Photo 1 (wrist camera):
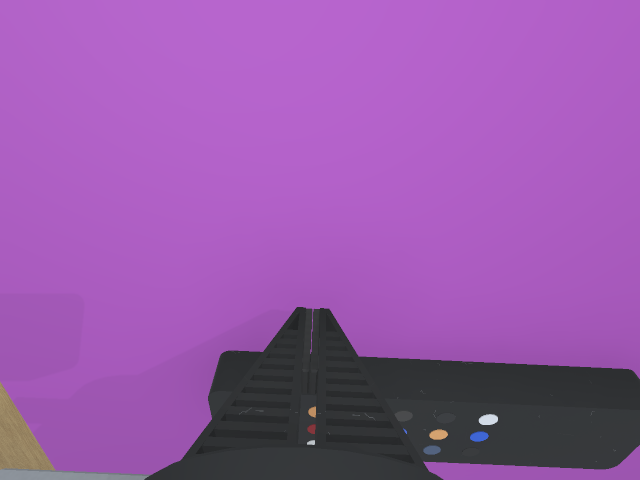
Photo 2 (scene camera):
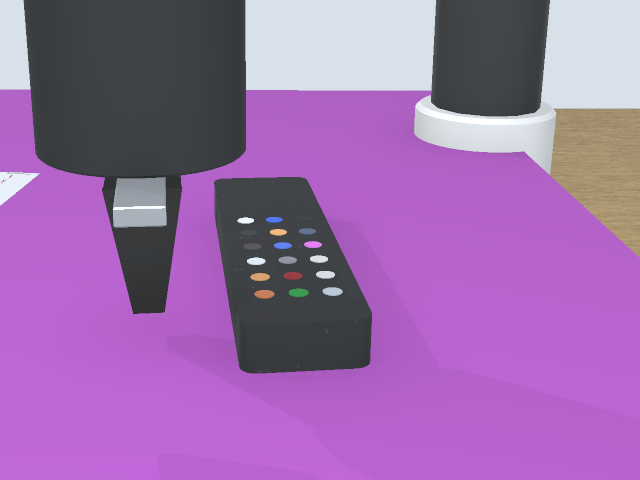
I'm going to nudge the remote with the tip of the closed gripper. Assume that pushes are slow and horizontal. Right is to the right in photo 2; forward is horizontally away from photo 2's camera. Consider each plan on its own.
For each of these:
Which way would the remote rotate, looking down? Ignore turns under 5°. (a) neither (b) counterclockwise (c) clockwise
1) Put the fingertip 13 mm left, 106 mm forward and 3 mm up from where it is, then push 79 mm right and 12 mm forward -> c
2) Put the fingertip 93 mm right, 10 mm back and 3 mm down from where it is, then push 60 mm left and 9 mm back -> c
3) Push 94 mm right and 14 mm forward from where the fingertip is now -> b
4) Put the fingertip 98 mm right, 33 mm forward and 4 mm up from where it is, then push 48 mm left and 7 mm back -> c
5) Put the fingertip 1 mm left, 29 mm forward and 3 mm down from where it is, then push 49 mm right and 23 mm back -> b
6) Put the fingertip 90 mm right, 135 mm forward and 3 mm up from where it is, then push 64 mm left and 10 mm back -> b
